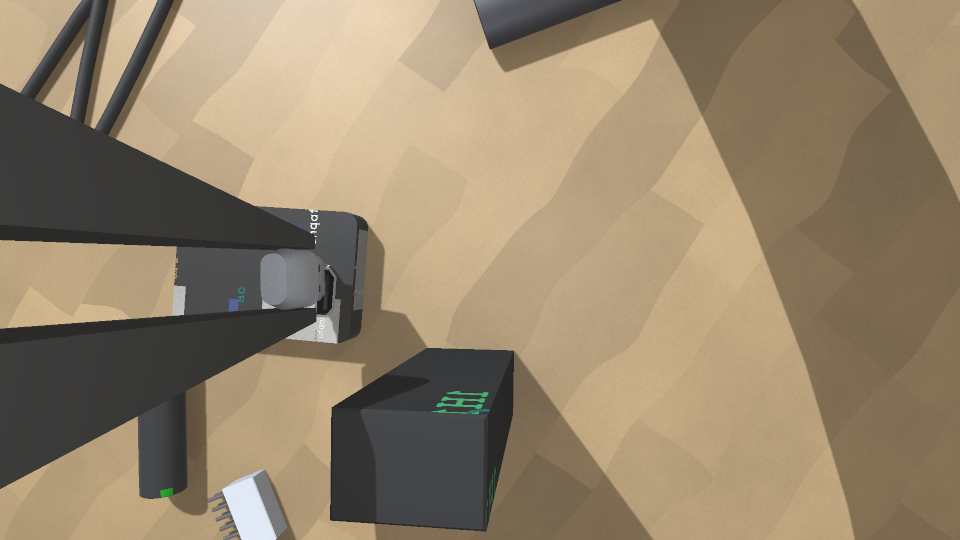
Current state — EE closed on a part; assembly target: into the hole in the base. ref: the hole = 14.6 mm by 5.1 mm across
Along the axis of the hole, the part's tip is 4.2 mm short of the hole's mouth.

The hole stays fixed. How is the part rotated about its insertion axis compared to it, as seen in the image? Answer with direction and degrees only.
counterclockwise 5.4 degrees
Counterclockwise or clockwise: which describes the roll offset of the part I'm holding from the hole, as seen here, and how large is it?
Counterclockwise, 5.4°.
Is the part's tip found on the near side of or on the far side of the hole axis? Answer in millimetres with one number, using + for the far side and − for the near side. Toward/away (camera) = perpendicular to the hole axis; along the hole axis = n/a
+0.3
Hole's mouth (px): (325, 292)
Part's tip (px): (318, 278)
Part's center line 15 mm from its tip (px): (296, 278)
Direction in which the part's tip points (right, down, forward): [0.12, -0.01, 0.99]
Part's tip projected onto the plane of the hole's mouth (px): (323, 278)
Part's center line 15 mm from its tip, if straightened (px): (296, 278)
